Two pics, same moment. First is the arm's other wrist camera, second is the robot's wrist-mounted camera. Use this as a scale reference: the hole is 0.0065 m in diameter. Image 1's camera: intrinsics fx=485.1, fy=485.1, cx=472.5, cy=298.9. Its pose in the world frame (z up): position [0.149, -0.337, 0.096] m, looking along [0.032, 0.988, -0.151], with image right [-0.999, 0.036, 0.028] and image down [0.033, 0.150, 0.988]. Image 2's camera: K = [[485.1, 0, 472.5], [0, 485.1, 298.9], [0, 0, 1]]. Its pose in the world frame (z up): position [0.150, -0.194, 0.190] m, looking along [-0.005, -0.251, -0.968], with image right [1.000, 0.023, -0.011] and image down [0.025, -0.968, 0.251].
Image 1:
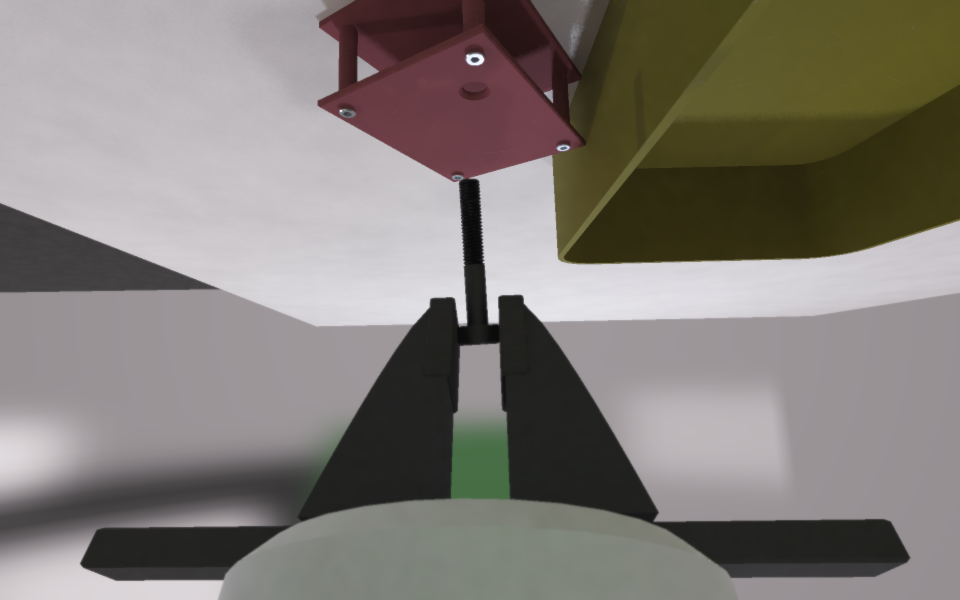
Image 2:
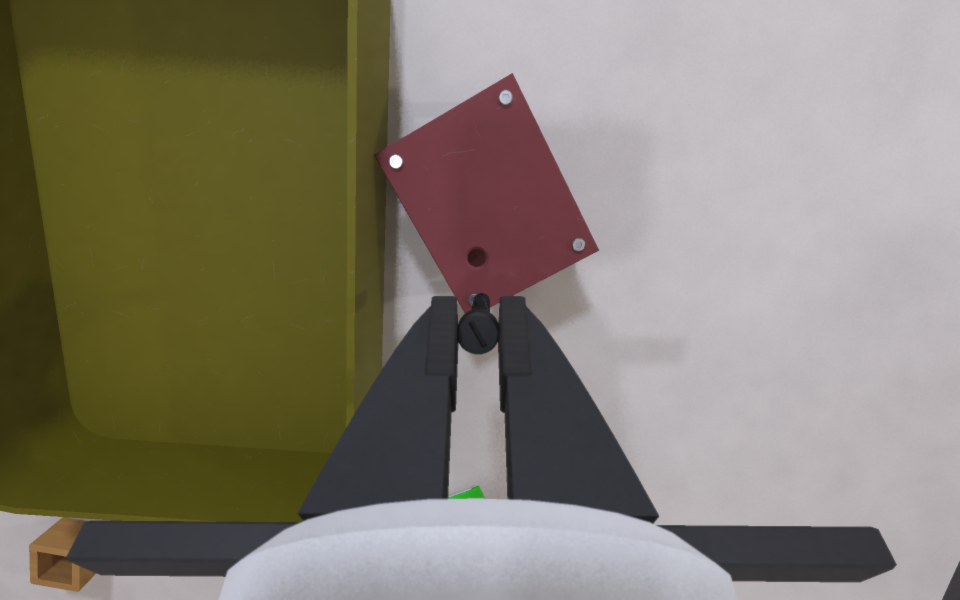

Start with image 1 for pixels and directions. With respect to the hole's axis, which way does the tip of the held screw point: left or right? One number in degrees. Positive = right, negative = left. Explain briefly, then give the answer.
Tip at (469, 181)
30 mm back along its center line: (477, 311)
If it were straight, that would be at (472, 310)
The difference has a component of 4.3 px right
At about 4.48 px/mm, that's 4.3 / 4.48 = 1.0 mm
Its rear end leans asin(1.0 / 30) = 2° that way, so its tip points left
Final answer: -2
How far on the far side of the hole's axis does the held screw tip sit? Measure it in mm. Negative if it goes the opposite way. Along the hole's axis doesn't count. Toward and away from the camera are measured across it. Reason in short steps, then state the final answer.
Tip at (469, 181), hole at (474, 91)
Gap along the axis ≈ 27.3 mm
Pushed straight in, it lands at (466, 73)
Its miss has a component of 18.6 px to the near side
Scale that way ≈ 2.4 px/mm
Offset = 18.6 / 2.4 = 7.8 mm
Final answer: -7.8
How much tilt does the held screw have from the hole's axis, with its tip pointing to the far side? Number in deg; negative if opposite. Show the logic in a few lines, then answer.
If it were straight, the held screw would be seen about 68° from end-on
It's seen about 71° from end-on
Its rear end leans 71 - 68 = 3° to the far side, so its tip points to the near side
Final answer: -3
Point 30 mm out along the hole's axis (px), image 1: (478, 204)
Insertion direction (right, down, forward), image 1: [-0.03, -0.99, 0.15]
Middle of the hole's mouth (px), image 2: (476, 258)
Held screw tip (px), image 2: (481, 300)
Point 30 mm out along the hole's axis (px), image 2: (476, 276)
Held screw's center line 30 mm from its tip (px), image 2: (478, 325)
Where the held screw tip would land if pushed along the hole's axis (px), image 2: (481, 280)
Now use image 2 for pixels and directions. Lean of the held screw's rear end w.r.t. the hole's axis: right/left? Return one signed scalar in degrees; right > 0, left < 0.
-2
